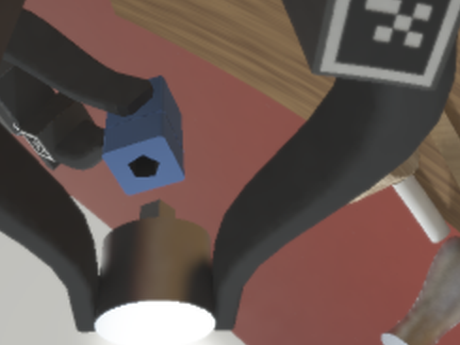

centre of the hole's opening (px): [144, 167]
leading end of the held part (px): [157, 211]
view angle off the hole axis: 42°
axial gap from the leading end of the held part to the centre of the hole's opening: 26 mm
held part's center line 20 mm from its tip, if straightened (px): [157, 274]
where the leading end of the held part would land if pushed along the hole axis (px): [157, 144]
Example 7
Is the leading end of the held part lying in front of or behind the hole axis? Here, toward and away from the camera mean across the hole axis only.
in front
